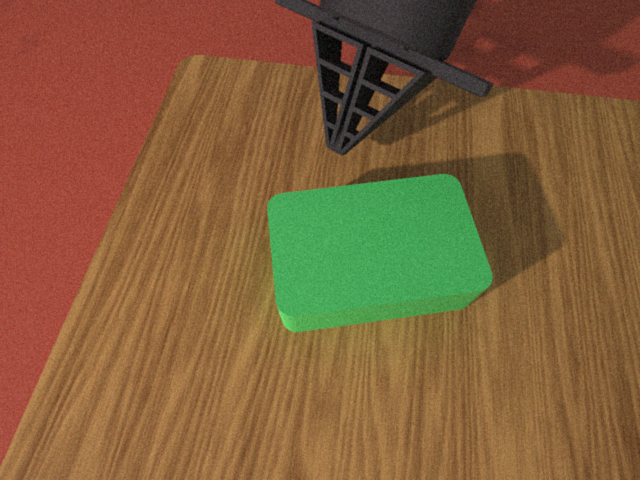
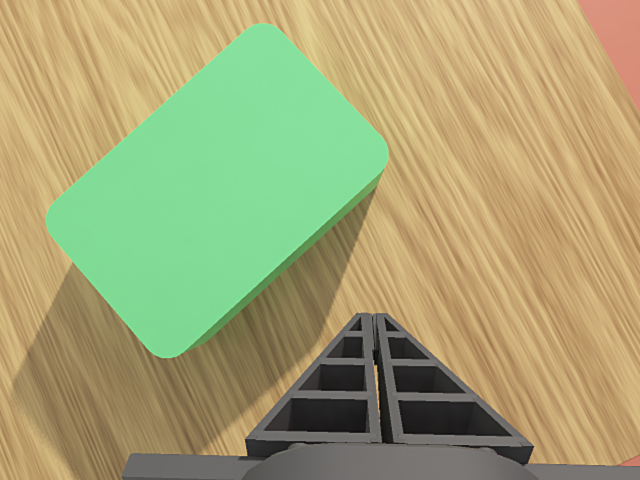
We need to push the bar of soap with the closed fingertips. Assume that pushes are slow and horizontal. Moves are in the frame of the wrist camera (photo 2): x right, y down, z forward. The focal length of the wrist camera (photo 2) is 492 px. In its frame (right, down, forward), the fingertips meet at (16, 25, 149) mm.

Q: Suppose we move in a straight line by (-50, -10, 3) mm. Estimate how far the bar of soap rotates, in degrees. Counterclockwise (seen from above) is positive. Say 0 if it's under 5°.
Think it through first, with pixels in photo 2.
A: The push goes from (371, 320) to (208, 287).
In photo 2, it goes mostly left.
The center of mass is at (226, 194).
The push's line passes below the center of mass.
Pushing left, below the center of mass, turns it clockwise.
Answer: -17
